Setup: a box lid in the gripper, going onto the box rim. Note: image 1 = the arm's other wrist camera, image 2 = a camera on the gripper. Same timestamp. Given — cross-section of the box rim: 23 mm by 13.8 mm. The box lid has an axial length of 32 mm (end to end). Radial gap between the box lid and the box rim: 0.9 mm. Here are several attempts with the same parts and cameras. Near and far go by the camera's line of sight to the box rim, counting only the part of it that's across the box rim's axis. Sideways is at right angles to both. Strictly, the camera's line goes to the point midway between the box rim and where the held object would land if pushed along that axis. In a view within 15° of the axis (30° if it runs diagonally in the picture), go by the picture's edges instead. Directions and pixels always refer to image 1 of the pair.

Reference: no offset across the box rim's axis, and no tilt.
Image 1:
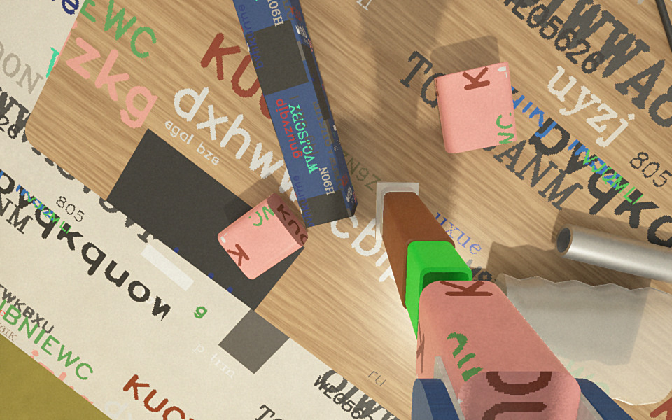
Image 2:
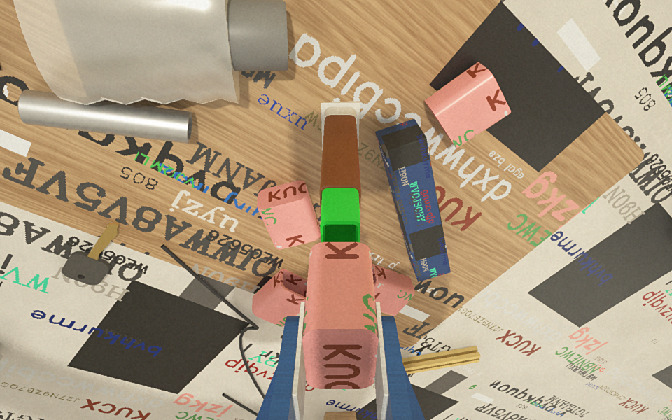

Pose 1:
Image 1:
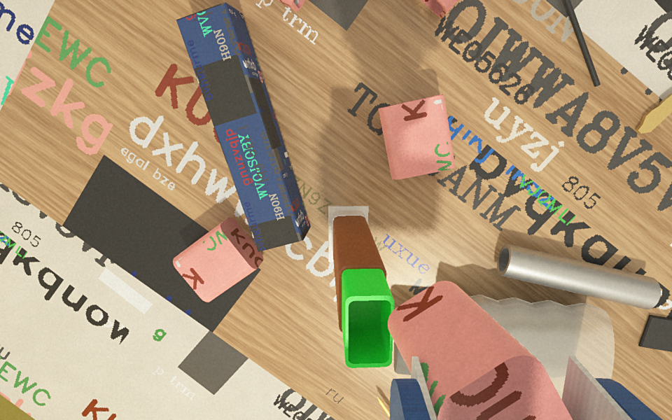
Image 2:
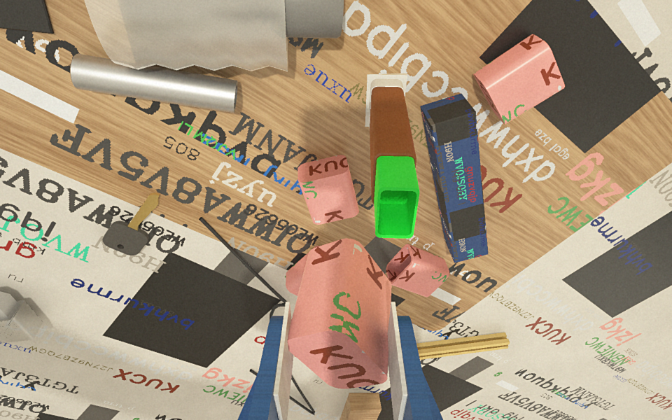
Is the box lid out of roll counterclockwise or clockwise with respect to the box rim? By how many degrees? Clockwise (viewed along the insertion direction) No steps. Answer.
Counterclockwise, 31 degrees
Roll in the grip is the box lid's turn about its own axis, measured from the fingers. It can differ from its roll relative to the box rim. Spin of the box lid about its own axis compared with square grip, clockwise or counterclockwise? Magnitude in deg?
Counterclockwise, 31 degrees
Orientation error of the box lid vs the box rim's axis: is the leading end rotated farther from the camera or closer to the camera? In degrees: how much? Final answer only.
Farther, 1 degree
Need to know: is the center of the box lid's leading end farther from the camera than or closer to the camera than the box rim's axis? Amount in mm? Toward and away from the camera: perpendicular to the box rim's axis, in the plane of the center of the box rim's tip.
Closer, 3 mm

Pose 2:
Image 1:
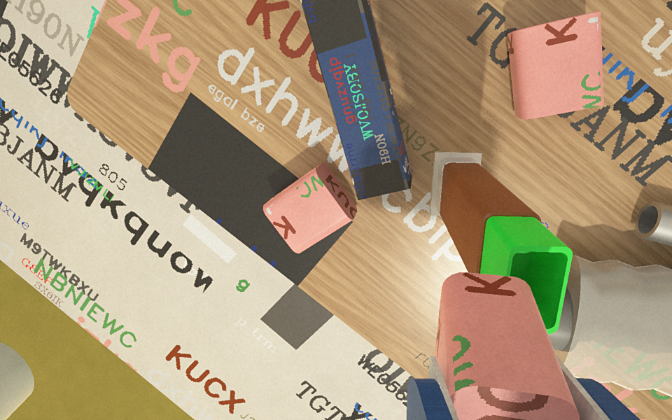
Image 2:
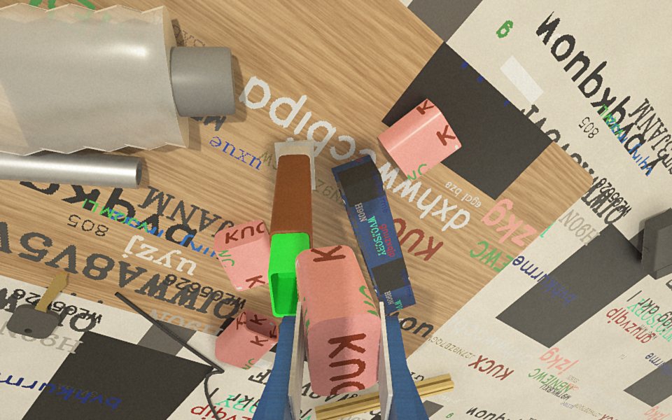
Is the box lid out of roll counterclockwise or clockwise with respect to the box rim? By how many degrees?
0 degrees
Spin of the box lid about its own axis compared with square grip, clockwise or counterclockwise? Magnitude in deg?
Counterclockwise, 1 degree
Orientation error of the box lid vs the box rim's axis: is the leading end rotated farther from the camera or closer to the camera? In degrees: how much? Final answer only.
Closer, 1 degree

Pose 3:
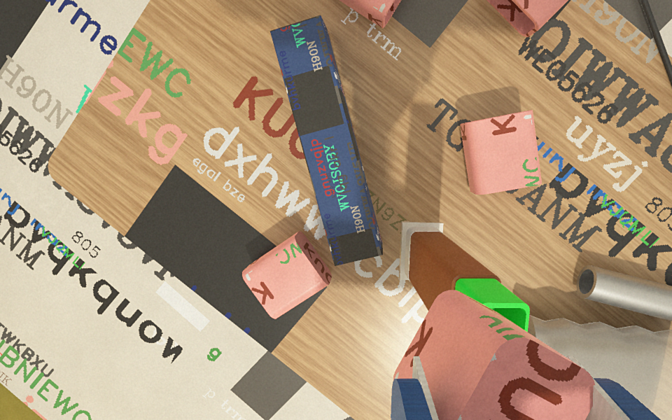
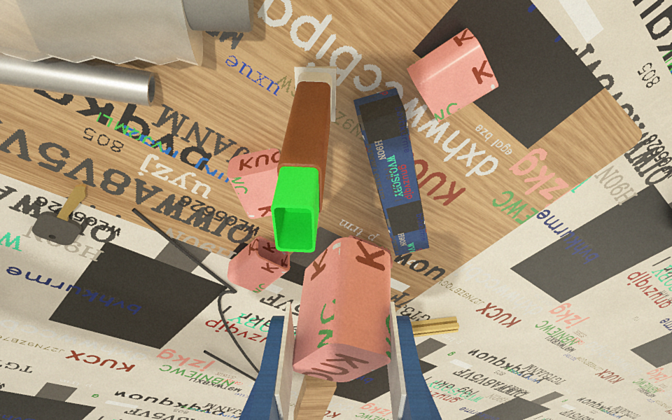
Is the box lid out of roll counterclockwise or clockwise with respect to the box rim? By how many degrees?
Clockwise, 28 degrees
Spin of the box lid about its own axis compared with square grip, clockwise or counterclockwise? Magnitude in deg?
Clockwise, 29 degrees
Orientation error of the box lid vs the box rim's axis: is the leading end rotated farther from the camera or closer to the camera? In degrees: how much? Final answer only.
Farther, 4 degrees
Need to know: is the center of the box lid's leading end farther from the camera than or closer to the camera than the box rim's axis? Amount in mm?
Closer, 14 mm

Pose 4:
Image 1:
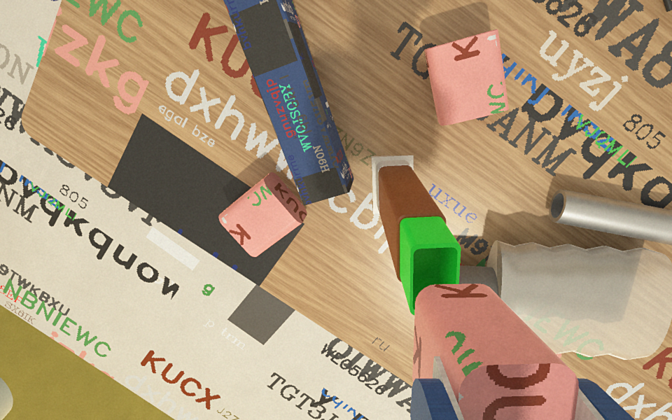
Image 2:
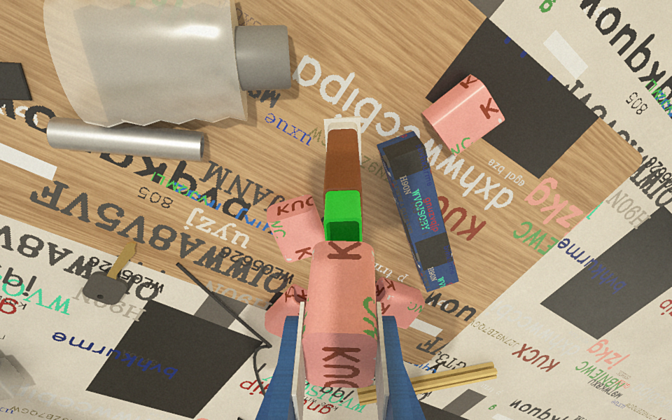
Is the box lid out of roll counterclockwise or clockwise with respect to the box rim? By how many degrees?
Clockwise, 3 degrees
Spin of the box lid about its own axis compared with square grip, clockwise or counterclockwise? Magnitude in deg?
0 degrees
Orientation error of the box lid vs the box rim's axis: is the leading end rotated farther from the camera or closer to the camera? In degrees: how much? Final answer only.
Farther, 6 degrees
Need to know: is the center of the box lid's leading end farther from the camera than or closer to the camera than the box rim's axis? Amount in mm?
Farther, 4 mm
